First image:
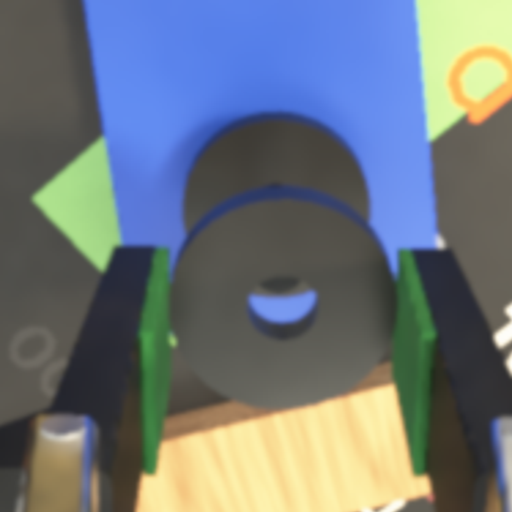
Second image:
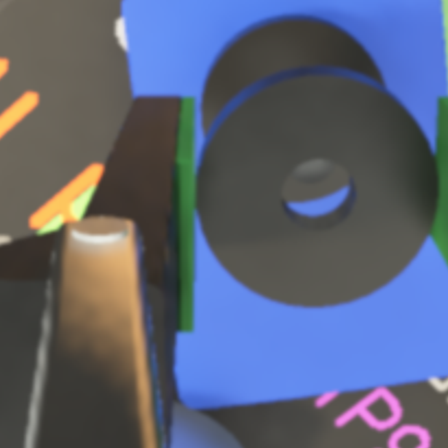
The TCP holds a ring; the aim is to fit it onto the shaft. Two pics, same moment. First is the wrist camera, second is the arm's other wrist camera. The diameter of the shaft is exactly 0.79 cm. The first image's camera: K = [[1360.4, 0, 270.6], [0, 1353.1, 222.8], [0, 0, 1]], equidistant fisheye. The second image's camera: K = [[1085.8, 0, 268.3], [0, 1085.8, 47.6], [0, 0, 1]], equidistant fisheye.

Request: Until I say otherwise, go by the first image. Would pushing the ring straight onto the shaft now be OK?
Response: Yes. It's lined up and straight, so push it straight on.
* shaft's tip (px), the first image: (278, 270)
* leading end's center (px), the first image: (282, 291)
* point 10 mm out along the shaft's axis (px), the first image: (279, 294)
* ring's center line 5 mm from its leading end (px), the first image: (282, 304)
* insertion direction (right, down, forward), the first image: [-0.01, -0.33, 0.94]
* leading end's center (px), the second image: (314, 181)
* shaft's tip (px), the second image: (310, 158)
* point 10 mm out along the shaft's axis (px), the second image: (317, 177)
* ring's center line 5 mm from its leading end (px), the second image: (317, 192)
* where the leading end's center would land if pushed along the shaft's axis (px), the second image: (307, 161)
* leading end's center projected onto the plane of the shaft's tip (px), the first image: (281, 266)
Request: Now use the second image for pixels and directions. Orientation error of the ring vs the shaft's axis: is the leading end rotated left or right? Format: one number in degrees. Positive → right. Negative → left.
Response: 0
